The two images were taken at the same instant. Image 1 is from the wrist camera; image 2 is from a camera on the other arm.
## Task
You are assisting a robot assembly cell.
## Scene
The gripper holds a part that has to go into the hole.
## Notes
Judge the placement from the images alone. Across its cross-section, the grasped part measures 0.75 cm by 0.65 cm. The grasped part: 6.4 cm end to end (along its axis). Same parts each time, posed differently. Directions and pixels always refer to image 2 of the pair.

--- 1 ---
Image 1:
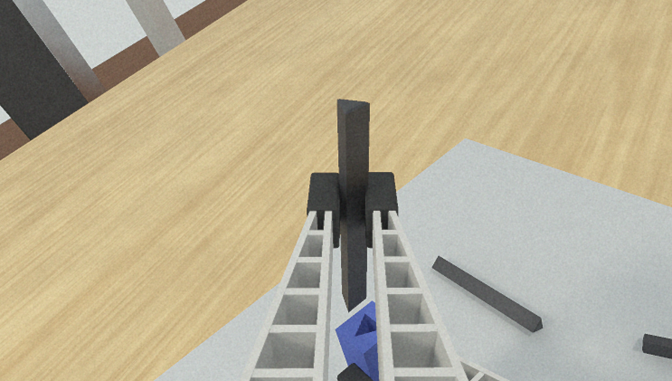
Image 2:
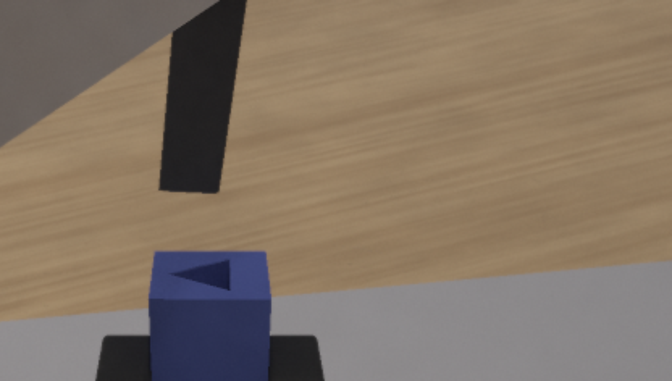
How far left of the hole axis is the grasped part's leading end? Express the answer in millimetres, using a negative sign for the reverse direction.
2.9
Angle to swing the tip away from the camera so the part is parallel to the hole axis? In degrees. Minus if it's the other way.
-12
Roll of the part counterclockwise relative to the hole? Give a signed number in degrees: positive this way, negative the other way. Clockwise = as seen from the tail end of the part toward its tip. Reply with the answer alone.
36
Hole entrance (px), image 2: [210, 273]

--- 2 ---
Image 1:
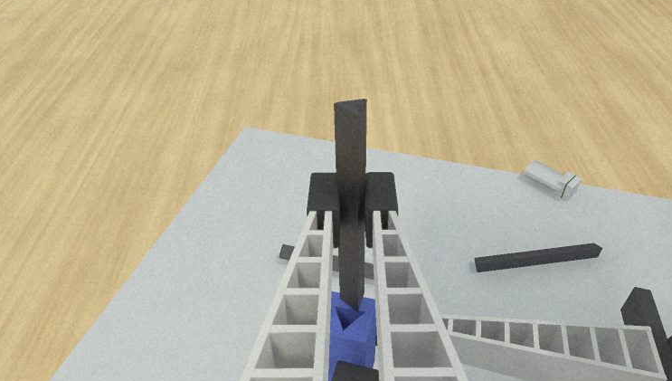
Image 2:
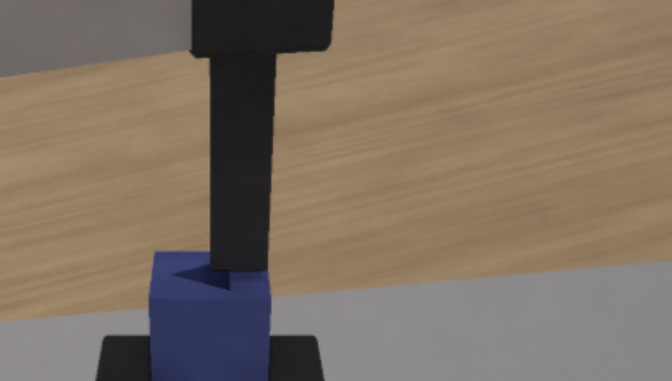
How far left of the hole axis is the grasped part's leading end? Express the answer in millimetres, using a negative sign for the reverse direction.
-3.8
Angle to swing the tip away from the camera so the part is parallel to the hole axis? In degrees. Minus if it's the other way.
0
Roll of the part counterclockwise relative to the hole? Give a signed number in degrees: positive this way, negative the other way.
29
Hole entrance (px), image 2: [210, 273]

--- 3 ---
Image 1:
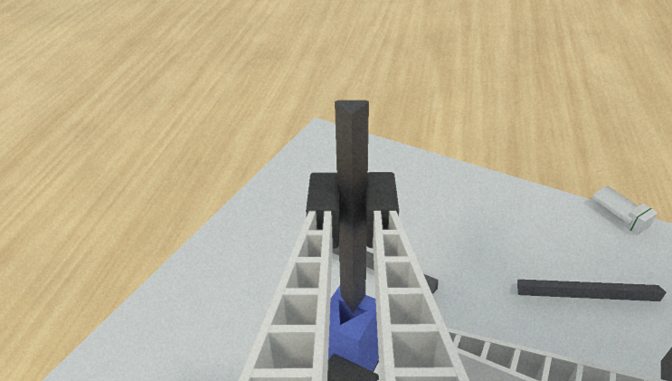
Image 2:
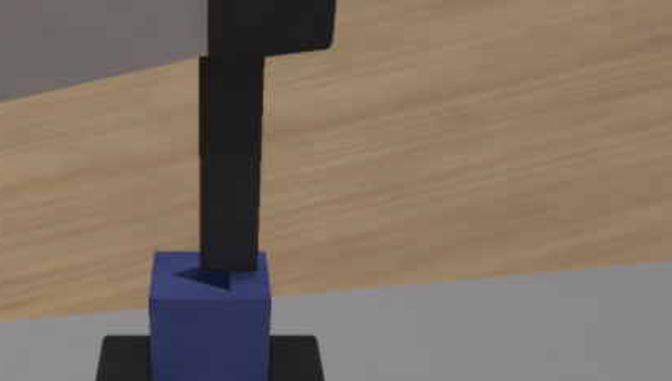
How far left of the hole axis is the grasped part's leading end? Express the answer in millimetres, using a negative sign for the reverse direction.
-2.5
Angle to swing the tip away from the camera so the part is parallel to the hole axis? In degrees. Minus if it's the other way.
0
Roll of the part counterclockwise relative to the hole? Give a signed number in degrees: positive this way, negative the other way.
27
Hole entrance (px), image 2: [210, 273]

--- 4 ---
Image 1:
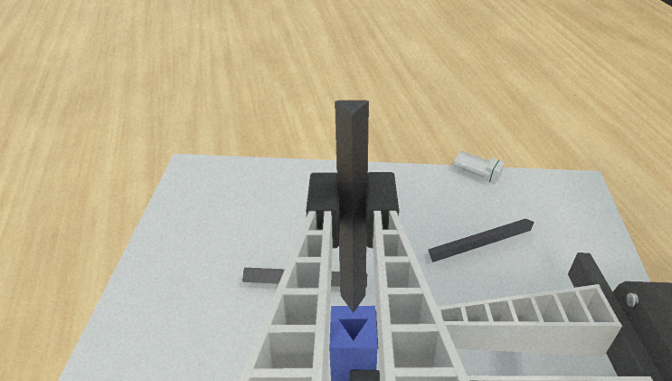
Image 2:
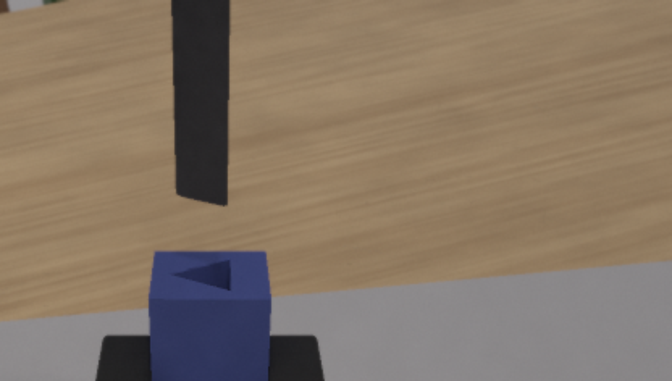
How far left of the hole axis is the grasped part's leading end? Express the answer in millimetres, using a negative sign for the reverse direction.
0.0
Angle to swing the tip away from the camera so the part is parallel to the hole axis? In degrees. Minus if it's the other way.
0
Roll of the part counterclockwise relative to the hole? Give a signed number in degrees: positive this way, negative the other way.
0
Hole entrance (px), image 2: [210, 273]
